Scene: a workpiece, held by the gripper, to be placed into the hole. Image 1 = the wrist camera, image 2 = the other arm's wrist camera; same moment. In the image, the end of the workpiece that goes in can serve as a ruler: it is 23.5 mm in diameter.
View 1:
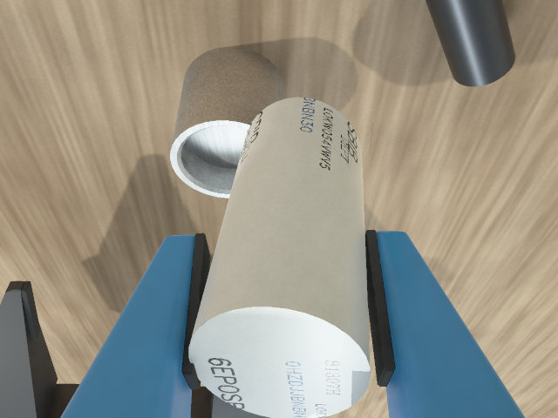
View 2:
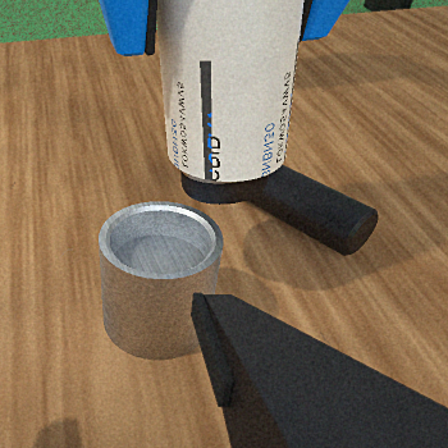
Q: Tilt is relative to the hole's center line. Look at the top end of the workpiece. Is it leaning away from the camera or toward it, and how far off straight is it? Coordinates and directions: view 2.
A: Away from the camera, 5 degrees
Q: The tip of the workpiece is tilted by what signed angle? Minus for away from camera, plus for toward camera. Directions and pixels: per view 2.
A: +5°
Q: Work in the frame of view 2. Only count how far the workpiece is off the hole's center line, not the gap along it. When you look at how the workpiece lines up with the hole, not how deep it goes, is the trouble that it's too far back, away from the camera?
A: Yes
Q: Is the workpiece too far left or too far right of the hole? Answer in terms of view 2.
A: right
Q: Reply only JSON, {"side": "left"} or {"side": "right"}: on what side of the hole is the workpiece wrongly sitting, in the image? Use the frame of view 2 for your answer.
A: {"side": "right"}
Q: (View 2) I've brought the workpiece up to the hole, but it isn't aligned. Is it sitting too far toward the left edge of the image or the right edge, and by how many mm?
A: The right edge, 15.4 mm
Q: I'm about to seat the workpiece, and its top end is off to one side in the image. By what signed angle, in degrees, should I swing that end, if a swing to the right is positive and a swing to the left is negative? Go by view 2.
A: 7°
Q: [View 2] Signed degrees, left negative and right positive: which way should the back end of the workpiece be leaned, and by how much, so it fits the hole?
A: +7°
